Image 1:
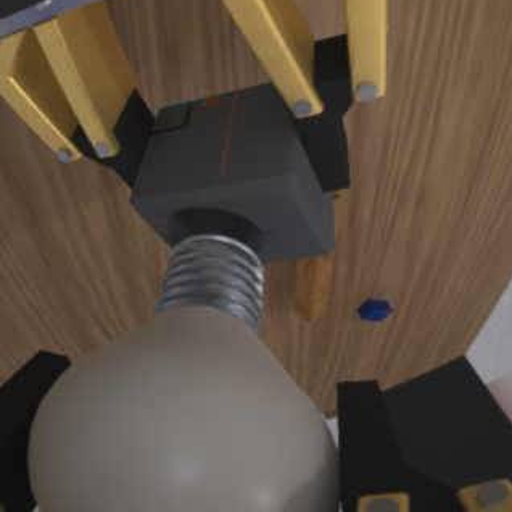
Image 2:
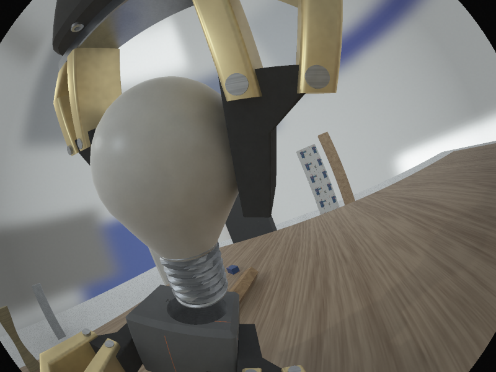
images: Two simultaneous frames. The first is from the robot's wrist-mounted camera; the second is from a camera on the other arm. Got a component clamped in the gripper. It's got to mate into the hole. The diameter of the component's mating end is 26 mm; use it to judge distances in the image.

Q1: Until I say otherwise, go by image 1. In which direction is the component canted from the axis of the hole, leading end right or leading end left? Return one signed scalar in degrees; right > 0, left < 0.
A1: +2
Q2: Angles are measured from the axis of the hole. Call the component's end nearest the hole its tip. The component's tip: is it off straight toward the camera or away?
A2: Away, by 18°.
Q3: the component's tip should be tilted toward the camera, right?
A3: yes
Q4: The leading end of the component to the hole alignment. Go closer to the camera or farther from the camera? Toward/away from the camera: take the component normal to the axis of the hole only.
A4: Closer
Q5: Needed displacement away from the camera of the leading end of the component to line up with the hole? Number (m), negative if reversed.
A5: -0.006
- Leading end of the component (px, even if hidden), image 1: (216, 266)
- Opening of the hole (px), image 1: (214, 236)
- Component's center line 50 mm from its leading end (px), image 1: (190, 432)
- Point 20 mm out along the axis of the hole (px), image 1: (204, 303)
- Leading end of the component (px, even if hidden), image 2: (201, 290)
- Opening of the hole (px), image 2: (197, 306)
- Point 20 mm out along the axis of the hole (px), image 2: (193, 266)
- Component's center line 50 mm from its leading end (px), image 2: (173, 182)
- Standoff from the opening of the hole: 0.006 m
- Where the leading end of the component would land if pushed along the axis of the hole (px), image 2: (202, 300)
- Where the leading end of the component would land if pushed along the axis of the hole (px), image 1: (219, 247)
